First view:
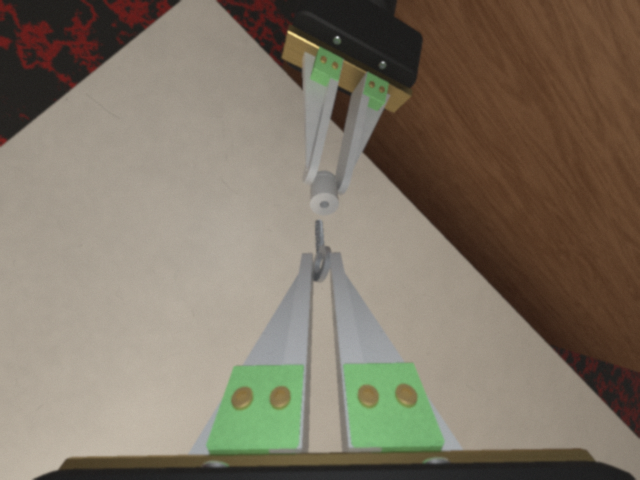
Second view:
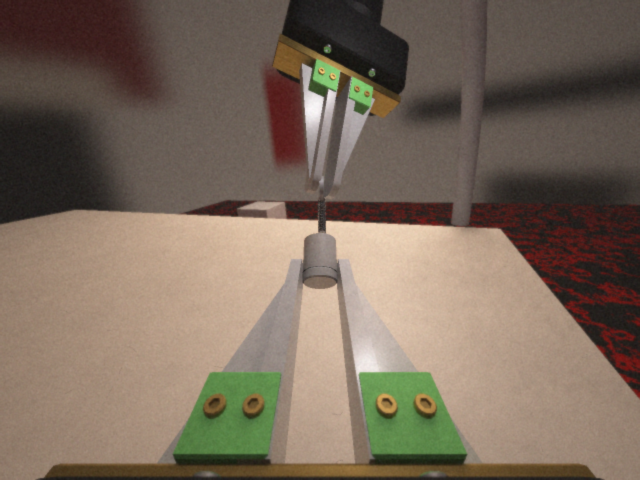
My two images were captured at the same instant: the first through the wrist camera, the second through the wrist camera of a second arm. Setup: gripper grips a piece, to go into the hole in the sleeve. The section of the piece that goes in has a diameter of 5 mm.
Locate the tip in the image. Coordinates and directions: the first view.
[318, 222]

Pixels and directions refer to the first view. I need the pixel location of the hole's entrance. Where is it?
[324, 204]

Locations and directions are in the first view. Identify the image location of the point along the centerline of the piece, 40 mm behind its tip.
[321, 276]

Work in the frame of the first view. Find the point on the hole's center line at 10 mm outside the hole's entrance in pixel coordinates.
[324, 215]

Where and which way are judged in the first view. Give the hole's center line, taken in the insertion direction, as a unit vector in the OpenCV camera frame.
[-0.01, -0.75, 0.66]

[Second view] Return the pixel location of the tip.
[321, 233]

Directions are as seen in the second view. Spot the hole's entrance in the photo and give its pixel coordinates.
[320, 241]

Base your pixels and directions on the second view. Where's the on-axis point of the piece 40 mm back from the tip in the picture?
[321, 181]

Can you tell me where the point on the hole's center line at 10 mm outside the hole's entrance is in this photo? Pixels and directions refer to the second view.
[320, 226]

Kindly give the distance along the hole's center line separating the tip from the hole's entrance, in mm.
10 mm

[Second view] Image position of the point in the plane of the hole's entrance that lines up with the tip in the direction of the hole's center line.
[322, 247]

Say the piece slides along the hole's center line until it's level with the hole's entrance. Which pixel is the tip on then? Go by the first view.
[318, 211]

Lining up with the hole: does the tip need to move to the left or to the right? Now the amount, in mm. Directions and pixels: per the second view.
Left, 1 mm

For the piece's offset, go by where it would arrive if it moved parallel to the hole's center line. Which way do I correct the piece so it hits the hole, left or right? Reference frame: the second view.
left

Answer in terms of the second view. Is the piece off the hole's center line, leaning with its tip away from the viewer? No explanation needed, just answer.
Yes

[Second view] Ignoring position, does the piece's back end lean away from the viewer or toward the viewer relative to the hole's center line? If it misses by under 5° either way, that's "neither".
neither

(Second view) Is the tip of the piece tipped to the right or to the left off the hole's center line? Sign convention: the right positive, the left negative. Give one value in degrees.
0

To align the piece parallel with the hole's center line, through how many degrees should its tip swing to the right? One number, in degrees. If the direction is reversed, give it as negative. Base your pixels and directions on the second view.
0

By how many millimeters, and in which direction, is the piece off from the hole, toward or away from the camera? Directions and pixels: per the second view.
6 mm away from the camera

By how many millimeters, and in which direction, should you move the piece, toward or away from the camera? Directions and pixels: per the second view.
6 mm toward the camera
